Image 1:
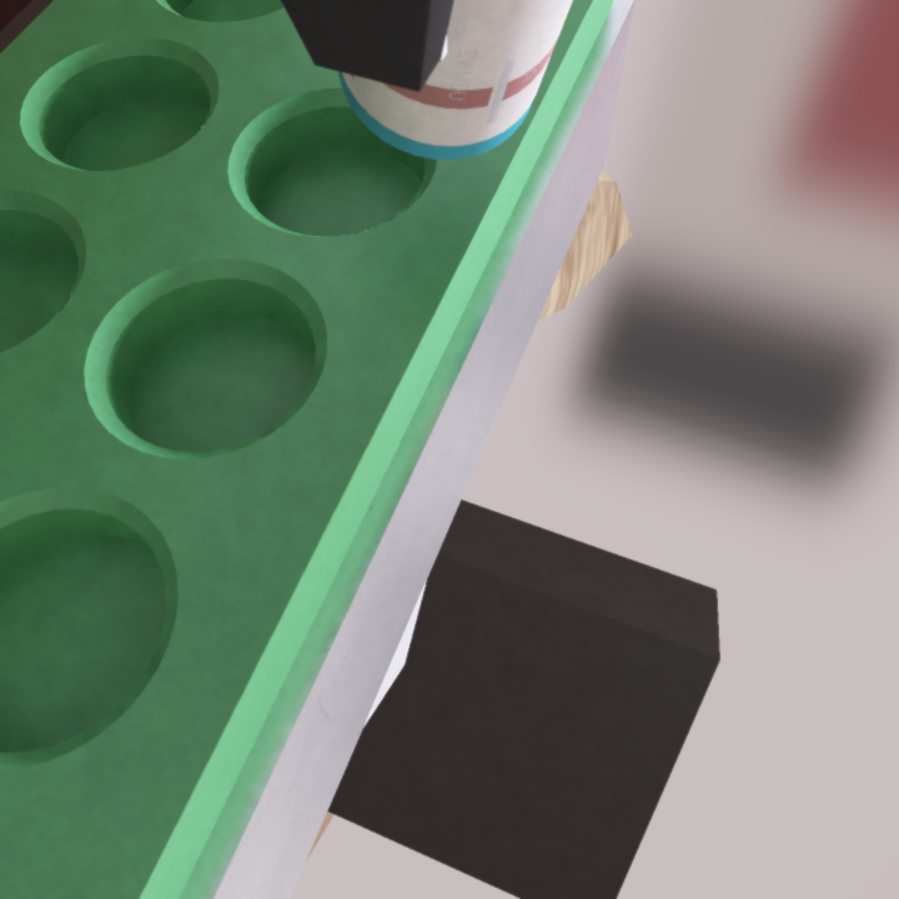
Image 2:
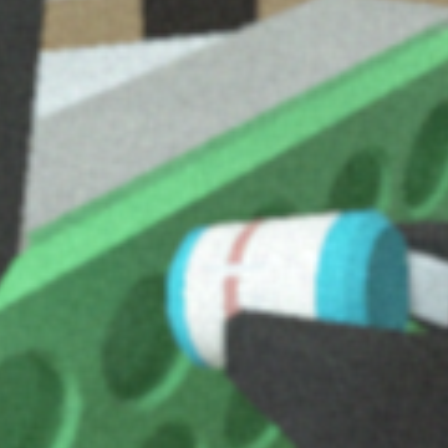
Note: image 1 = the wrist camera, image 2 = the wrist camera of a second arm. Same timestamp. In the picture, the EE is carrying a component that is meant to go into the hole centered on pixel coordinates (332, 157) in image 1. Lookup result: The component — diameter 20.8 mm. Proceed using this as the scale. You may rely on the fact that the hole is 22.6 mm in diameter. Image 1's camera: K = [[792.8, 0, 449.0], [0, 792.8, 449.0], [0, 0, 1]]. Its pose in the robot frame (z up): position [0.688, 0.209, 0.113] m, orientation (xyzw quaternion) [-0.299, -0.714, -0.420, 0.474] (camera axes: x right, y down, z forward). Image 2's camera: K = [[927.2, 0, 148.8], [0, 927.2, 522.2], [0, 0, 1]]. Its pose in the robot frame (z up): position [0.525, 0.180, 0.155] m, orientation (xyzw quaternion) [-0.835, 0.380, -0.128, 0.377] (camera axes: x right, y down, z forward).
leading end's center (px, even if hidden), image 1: (435, 80)
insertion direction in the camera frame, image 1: [0.03, 0.47, 0.88]
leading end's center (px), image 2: (198, 299)
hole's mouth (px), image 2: (153, 341)
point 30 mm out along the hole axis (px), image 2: (295, 404)
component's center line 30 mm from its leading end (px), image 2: (384, 291)
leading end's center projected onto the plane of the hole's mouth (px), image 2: (138, 276)
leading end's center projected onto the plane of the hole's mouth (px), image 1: (440, 172)
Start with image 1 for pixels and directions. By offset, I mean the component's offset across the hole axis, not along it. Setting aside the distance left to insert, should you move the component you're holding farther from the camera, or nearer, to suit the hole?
Farther
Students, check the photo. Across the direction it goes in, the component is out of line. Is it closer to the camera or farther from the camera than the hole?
Closer
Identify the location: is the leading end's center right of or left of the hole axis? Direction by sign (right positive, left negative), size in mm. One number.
+12.8
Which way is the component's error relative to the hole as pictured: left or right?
Right
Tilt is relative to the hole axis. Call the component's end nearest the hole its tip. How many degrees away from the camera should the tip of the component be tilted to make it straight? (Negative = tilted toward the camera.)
-18.2°
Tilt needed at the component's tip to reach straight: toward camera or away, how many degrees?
Toward, 18.2°
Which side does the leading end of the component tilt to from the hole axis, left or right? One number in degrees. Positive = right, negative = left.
-7.2
